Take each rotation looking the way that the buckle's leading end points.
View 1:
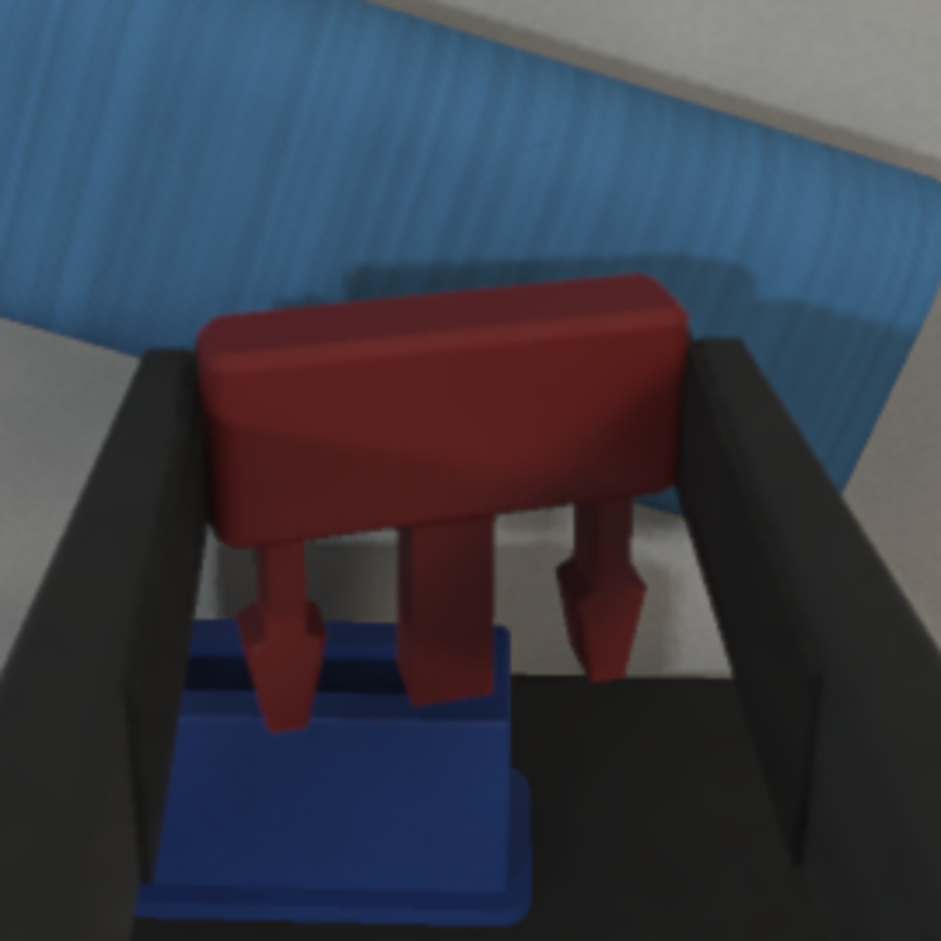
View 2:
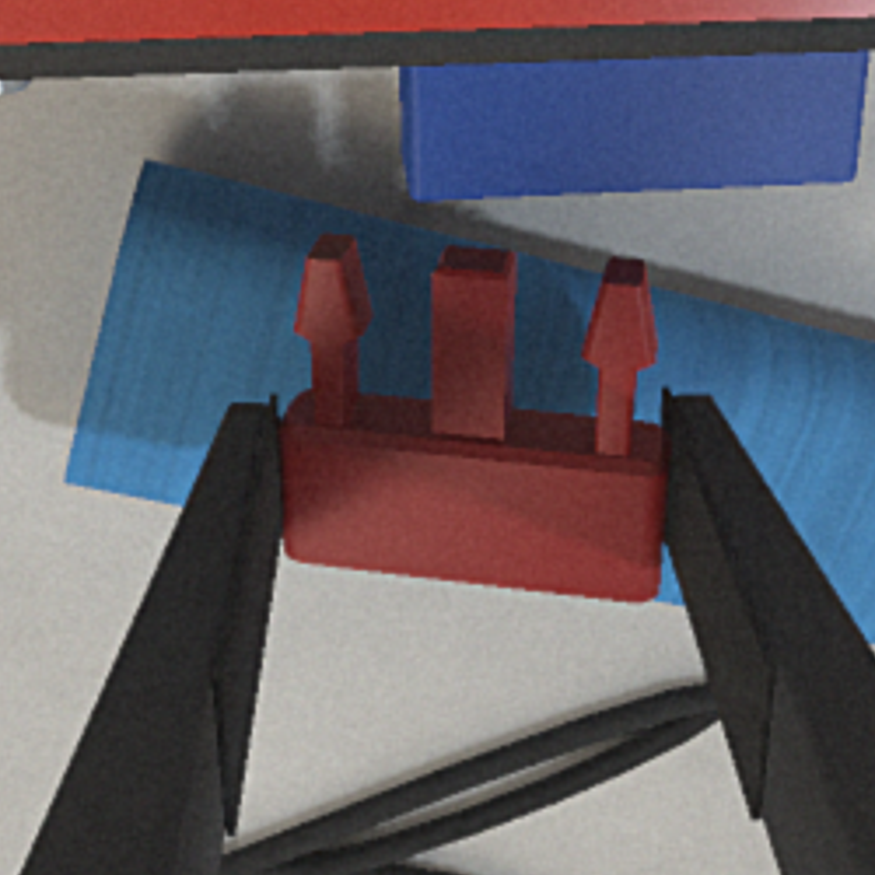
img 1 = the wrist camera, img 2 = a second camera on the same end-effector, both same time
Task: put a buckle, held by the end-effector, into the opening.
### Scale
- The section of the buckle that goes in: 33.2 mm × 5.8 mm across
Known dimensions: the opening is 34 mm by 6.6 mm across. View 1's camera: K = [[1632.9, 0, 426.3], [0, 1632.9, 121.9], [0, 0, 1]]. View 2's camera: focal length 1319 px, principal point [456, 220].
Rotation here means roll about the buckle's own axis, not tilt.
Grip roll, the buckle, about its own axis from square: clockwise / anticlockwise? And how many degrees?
12° anticlockwise
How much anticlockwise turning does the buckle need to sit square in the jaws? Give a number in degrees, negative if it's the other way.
-12
